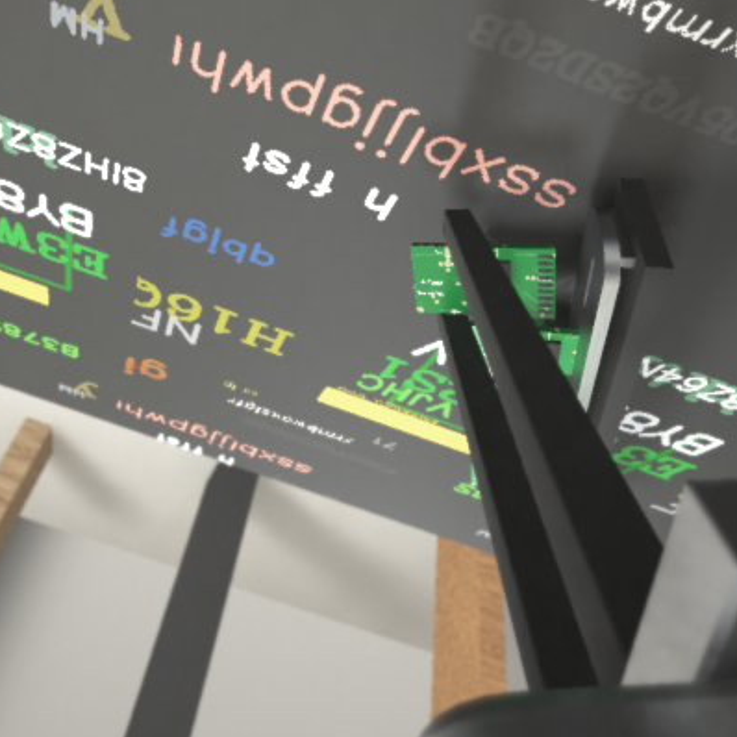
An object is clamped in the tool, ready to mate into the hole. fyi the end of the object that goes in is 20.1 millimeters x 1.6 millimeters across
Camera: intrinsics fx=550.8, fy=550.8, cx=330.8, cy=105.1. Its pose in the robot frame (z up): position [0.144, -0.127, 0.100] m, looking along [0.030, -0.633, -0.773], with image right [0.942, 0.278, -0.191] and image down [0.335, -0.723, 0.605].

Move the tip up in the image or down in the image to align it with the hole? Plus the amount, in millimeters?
down, 0.4 mm
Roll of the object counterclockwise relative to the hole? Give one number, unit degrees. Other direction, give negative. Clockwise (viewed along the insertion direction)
16
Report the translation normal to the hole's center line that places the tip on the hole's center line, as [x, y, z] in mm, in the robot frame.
[1.2, -2.5, -1.6]
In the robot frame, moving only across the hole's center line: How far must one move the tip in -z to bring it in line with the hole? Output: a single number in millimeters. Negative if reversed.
1.6
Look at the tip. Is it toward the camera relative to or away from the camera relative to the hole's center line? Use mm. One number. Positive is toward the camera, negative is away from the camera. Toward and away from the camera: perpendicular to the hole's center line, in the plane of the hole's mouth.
3.2
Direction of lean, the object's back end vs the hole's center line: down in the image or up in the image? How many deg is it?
down, 2°
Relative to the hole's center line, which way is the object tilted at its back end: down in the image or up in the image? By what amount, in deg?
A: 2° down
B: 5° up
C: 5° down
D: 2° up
A
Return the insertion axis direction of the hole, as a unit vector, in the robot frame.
[0.90, 0.43, 0.00]
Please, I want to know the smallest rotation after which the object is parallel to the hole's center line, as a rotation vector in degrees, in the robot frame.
[0, -1, -2]
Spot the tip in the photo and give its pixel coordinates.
(555, 283)
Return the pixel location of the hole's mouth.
(588, 286)
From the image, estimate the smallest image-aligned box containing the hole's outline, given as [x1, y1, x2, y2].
[582, 256, 594, 314]
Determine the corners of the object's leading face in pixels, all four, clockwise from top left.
(555, 245), (556, 249), (555, 319), (554, 314)
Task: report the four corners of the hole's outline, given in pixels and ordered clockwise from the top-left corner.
(592, 256), (594, 263), (583, 314), (582, 308)
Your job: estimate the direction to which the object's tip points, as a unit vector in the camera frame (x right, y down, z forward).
[0.97, -0.04, -0.25]
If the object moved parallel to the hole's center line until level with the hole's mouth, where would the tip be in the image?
(590, 285)
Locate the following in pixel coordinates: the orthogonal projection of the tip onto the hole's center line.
(553, 284)
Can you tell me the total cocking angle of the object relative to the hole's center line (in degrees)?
2°
